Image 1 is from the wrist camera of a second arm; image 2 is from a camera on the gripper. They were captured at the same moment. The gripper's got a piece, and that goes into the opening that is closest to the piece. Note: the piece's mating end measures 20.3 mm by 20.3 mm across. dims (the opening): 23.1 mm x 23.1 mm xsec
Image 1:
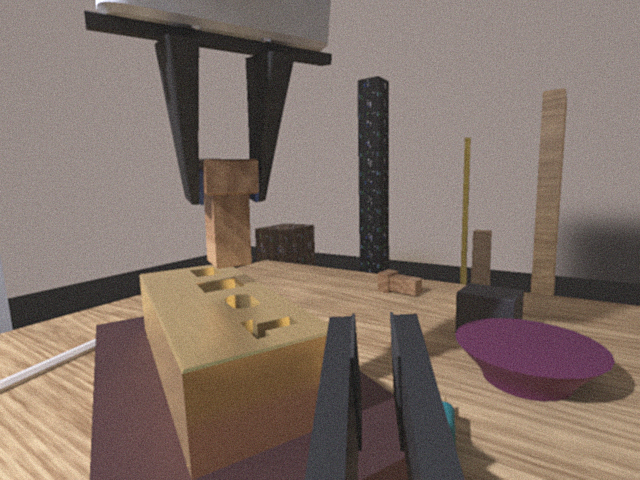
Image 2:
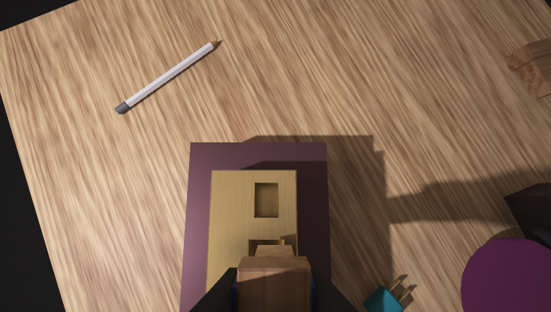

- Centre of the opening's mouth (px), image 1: (221, 284)
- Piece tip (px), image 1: (229, 262)
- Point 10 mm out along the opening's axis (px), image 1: (219, 267)
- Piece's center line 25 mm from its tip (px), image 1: (227, 220)
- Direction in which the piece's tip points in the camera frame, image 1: [-0.01, 0.98, 0.21]
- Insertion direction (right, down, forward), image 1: [0.03, 0.99, 0.15]
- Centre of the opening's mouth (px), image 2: (266, 258)
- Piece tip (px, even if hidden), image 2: (274, 261)
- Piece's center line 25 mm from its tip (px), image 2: (274, 276)
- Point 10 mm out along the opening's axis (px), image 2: (265, 261)
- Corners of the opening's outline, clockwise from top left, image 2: (248, 240), (283, 240), (283, 277), (248, 277)
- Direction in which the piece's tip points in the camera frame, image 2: [0.00, 0.13, 0.99]
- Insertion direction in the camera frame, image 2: [0.00, 0.19, 0.98]
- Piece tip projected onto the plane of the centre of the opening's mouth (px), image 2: (274, 257)
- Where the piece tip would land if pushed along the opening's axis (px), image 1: (230, 282)

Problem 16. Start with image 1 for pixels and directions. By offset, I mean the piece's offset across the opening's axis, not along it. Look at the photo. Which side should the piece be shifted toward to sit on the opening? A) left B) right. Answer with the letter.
A

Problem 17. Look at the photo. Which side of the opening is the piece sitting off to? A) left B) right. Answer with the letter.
B

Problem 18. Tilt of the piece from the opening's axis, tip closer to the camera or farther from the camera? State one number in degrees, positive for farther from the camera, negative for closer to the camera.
3.6

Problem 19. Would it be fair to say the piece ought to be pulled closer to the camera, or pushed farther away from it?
pulled

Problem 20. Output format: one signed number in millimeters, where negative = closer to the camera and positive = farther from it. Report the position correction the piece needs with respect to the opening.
-2

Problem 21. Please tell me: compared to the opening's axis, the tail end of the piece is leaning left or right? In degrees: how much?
1.2° right

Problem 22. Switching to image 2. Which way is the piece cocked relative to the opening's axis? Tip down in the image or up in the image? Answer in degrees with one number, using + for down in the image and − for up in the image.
-3.8

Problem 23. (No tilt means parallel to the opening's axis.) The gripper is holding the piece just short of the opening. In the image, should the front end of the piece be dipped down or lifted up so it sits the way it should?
down
